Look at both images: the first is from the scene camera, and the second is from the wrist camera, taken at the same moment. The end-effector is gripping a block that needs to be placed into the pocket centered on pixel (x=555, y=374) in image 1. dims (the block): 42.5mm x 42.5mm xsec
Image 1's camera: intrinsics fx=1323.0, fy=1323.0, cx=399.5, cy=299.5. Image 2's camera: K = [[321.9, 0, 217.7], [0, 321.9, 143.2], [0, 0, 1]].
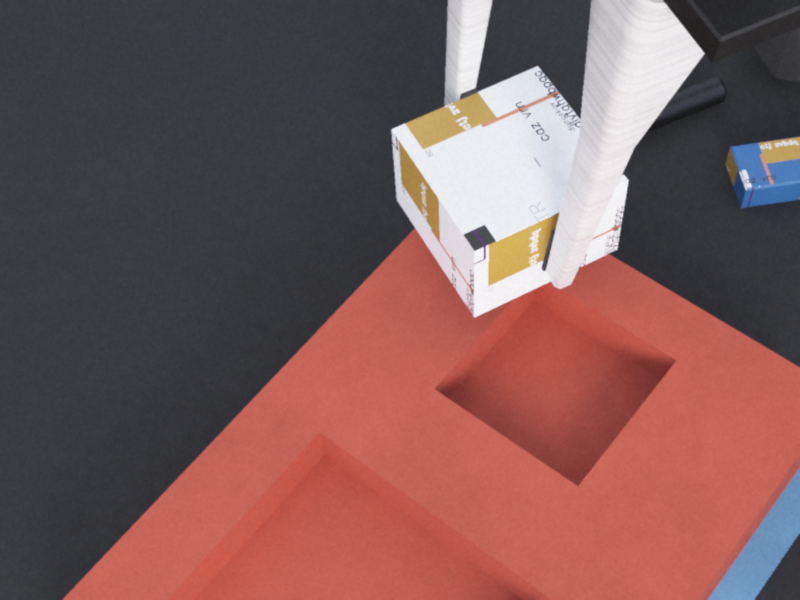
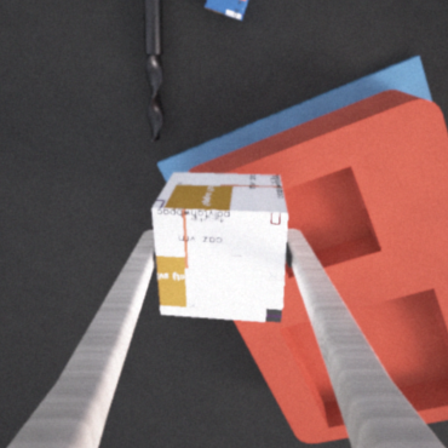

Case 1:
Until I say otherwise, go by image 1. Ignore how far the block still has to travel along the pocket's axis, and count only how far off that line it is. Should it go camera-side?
Yes.
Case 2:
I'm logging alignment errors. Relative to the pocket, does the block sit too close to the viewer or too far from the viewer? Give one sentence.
It sits too far from the viewer.
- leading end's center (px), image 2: (226, 220)
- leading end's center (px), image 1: (505, 224)
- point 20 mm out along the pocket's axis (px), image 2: (327, 254)
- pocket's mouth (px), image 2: (317, 226)
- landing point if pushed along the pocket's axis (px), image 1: (504, 249)
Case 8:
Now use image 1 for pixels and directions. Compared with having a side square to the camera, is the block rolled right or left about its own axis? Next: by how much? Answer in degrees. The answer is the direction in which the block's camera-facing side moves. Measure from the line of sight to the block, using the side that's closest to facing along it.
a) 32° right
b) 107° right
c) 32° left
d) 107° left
a
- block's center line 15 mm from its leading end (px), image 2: (223, 241)
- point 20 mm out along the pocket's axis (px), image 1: (560, 334)
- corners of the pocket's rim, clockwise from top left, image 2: (252, 201), (351, 165), (382, 250), (288, 278)
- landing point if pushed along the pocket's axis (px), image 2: (228, 207)
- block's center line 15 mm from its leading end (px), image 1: (506, 190)
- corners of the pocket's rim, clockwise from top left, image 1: (535, 273), (676, 360), (578, 486), (434, 389)
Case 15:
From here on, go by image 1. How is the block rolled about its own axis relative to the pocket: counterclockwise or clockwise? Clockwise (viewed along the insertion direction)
clockwise
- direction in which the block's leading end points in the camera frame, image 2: [0.10, -0.30, 0.95]
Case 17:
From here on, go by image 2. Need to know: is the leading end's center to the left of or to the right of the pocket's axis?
left
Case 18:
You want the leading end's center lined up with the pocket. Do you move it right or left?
right
